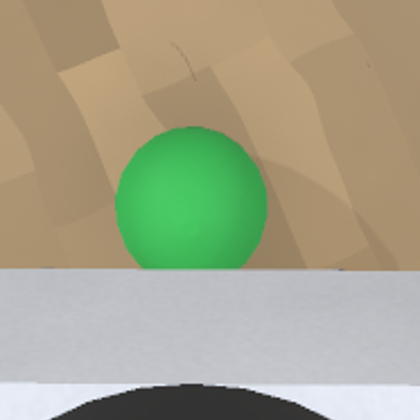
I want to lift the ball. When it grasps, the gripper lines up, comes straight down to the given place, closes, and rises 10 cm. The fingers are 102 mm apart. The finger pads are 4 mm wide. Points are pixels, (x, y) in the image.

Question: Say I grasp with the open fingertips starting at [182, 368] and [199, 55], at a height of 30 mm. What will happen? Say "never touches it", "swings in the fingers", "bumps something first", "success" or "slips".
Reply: success
